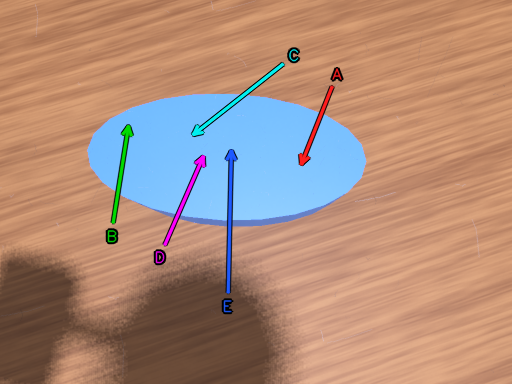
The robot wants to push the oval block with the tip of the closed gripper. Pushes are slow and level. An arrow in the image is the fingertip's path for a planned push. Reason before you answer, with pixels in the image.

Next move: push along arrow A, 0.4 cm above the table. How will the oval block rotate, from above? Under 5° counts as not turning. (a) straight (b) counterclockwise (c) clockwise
Center of mass: (229, 165)
Path: (331, 87) to (301, 163)
Looking along the push, its line passes 3.7 cm left of the center of mass.
Pushing on the left turns it clockwise.
Answer: c
